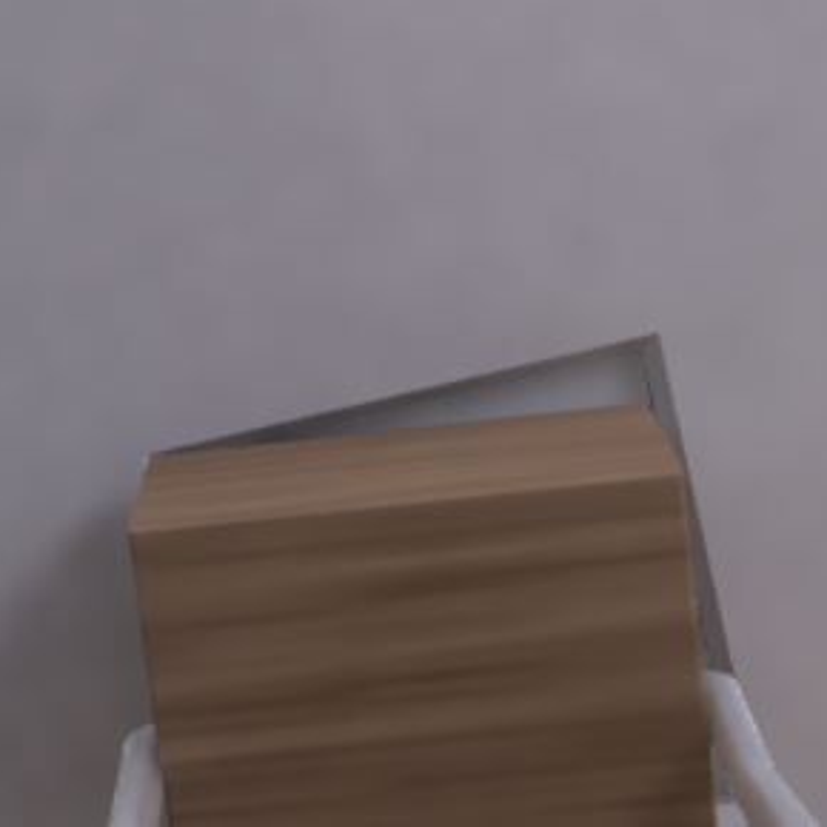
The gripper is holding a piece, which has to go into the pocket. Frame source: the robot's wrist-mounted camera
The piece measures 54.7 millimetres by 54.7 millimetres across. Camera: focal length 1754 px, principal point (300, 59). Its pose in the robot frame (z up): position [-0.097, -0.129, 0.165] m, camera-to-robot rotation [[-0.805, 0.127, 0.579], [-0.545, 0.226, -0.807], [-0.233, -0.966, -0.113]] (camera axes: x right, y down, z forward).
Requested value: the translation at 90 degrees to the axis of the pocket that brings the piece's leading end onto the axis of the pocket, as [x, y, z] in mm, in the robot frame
[-3.5, -2.5, -1.1]
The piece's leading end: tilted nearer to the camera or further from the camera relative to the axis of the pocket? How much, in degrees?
0°
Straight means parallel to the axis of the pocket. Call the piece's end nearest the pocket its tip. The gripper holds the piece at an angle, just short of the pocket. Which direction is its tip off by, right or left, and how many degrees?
Right, 2 degrees
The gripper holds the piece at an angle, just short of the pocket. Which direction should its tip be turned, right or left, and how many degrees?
Left, 2 degrees
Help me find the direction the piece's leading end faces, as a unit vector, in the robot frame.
[0.54, -0.84, 0.00]
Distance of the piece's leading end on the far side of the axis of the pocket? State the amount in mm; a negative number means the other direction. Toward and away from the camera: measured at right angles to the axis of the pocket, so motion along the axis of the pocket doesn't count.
-1.0
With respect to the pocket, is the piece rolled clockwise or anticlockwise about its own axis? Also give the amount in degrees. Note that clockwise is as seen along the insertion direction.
7° clockwise
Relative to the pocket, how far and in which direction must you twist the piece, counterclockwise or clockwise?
Twist it 7° counterclockwise.
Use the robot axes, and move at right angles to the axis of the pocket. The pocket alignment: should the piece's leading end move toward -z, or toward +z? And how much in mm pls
1.1 mm -z
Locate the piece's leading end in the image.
(424, 663)
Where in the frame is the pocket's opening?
(459, 641)
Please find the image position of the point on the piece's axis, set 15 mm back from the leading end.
(431, 730)
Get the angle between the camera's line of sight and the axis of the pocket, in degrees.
25
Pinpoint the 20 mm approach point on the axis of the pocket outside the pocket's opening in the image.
(480, 726)
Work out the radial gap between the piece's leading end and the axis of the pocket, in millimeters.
4.5
